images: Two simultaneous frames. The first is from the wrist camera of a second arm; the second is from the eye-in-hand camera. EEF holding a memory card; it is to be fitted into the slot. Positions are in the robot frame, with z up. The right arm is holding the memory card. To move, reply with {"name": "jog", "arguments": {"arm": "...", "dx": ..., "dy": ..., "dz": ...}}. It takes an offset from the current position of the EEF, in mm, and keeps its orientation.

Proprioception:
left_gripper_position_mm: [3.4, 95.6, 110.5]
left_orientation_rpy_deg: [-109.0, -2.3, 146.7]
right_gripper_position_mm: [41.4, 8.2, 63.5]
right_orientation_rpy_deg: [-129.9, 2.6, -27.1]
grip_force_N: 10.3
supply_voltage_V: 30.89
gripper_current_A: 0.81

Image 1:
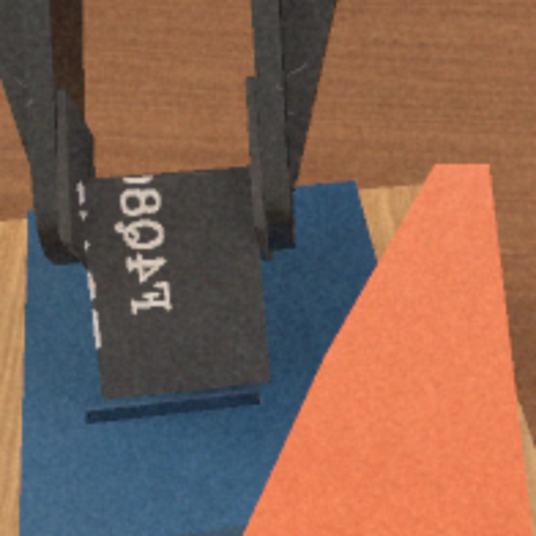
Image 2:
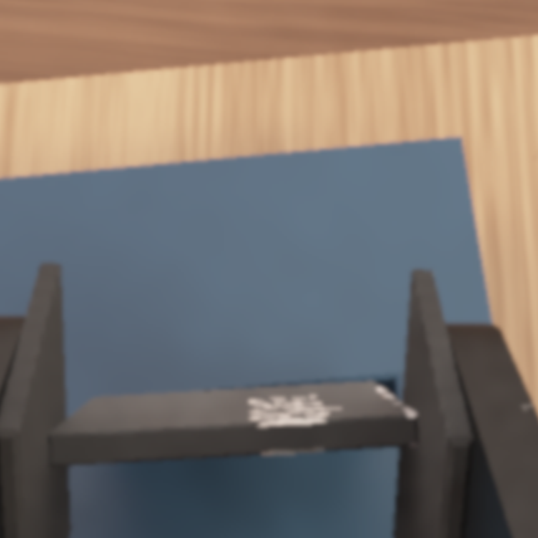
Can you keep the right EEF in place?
{"name": "jog", "arguments": {"arm": "right", "dx": 0.0, "dy": 0.0, "dz": 0.0}}
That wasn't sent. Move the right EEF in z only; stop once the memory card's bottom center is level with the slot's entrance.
{"name": "jog", "arguments": {"arm": "right", "dx": 0.0, "dy": 0.0, "dz": -2.6}}
